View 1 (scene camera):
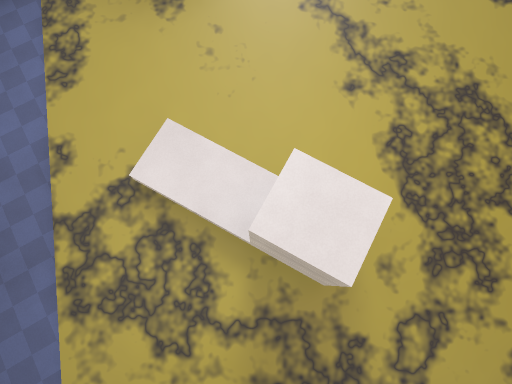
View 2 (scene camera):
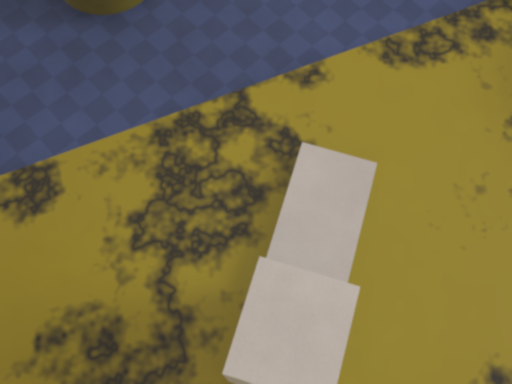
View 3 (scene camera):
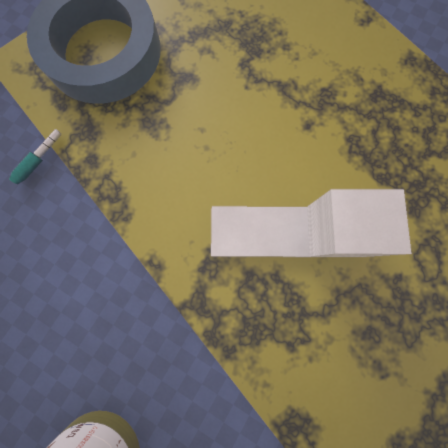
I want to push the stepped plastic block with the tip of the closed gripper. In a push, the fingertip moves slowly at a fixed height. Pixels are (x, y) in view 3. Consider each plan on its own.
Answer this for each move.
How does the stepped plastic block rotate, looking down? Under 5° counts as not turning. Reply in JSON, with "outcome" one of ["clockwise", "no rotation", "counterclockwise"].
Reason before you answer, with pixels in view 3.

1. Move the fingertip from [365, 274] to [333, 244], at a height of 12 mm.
Center of mass: [326, 228]
Looking along the push, its line passes 1 mm left of the center of mass.
The fingertip meets that side 44° from head-on, so it slides along it, and the force ends up right of the center of mass.
That turns it counterclockwise.
Answer: {"outcome": "counterclockwise"}

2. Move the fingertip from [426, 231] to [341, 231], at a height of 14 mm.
Center of mass: [326, 228]
Looking along the push, its line passes 1 mm left of the center of mass.
That leaves almost no lever to turn it.
Answer: {"outcome": "no rotation"}

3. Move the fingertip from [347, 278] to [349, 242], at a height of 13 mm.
Center of mass: [326, 228]
Looking along the push, its line passes 24 mm right of the center of mass.
Pushing on the right turns it counterclockwise.
Answer: {"outcome": "counterclockwise"}
